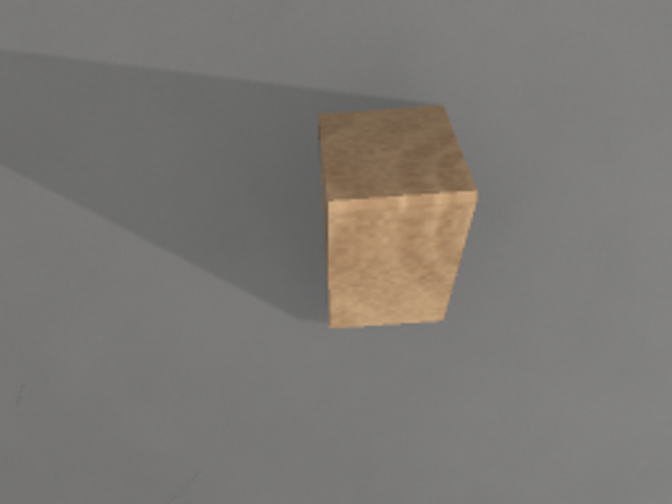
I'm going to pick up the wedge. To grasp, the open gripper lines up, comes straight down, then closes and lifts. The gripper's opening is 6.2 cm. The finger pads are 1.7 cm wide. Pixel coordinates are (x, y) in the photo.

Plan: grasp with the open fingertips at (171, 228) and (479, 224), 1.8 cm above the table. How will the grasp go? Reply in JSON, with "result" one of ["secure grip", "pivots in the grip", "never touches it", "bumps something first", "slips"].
{"result": "secure grip"}
